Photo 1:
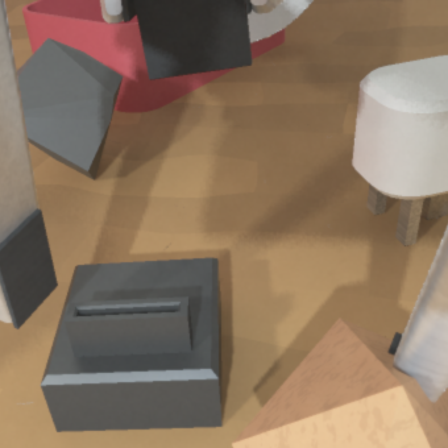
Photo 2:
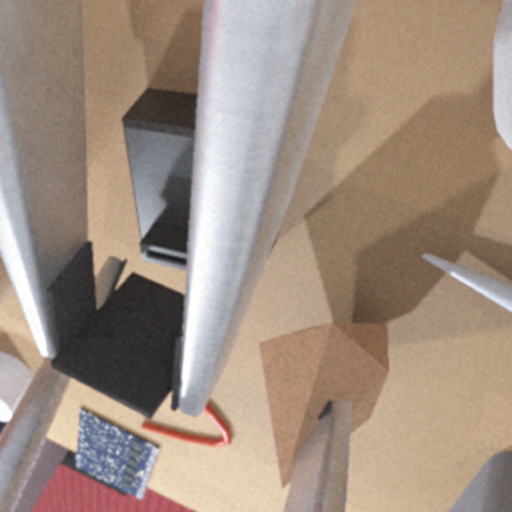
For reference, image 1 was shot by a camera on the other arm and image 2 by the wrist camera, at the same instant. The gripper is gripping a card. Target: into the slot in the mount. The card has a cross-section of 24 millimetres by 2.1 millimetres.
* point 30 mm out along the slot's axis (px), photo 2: (140, 329)
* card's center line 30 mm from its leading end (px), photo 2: (104, 383)
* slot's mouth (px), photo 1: (127, 309)
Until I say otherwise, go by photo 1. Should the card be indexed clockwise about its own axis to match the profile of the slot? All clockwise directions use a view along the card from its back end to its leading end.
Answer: no
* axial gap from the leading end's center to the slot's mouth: 41.9 mm
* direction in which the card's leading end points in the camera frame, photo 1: [0.17, 0.78, 0.60]
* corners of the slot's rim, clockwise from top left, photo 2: (146, 250), (218, 267), (218, 273), (147, 256)
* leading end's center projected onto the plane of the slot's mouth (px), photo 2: (242, 184)
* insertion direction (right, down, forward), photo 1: [0.09, 0.73, 0.67]
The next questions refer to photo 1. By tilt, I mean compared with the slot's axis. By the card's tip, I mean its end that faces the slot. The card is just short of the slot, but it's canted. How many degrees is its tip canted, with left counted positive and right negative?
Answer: -4°
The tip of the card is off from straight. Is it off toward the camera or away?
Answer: toward
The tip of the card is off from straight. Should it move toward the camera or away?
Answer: away
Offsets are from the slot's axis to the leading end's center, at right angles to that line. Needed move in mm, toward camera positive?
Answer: 30.7 mm
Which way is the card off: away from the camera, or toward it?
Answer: away
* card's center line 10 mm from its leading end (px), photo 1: (193, 24)
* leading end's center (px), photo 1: (200, 72)
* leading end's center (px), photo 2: (177, 293)
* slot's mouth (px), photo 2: (181, 261)
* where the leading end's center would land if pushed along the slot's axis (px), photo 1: (211, 230)
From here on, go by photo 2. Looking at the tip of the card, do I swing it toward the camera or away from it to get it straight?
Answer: Toward
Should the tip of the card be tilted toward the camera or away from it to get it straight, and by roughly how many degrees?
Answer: Toward the camera, 2°
